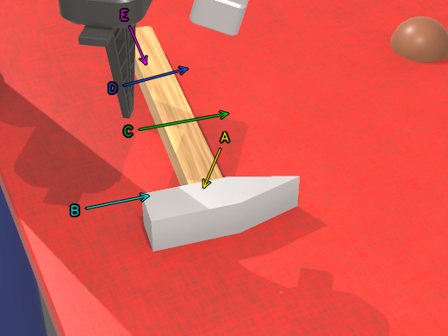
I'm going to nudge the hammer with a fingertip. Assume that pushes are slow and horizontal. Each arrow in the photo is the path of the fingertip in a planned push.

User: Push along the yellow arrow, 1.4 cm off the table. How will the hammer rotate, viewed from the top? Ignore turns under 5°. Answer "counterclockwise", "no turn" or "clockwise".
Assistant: counterclockwise
